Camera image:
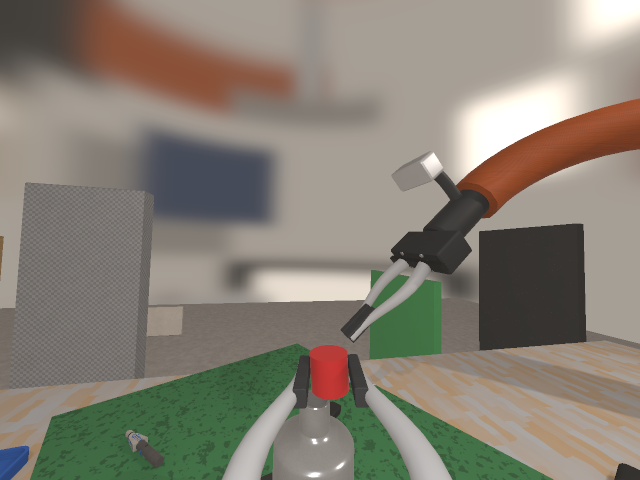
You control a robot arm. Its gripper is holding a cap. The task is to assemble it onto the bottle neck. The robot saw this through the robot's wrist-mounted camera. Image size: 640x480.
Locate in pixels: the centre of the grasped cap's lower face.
(330, 388)

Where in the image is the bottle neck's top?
(314, 398)

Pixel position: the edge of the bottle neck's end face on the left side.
(300, 397)

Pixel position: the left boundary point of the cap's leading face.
(311, 388)

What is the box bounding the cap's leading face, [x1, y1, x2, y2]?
[311, 377, 349, 400]

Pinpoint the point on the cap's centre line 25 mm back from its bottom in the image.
(328, 353)

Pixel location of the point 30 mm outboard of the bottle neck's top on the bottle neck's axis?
(315, 357)

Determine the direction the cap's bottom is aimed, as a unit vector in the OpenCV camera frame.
[0.05, 1.00, -0.04]

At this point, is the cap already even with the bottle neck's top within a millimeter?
No

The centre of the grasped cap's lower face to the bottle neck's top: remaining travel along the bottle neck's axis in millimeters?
11.4 mm

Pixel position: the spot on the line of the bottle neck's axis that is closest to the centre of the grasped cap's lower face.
(315, 383)

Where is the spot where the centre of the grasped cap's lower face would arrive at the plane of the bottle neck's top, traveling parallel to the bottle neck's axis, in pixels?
(329, 404)

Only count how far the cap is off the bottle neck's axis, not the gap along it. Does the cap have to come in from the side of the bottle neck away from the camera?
No

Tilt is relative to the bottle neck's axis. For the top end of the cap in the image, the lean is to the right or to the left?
left

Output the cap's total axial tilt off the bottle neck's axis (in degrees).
4°
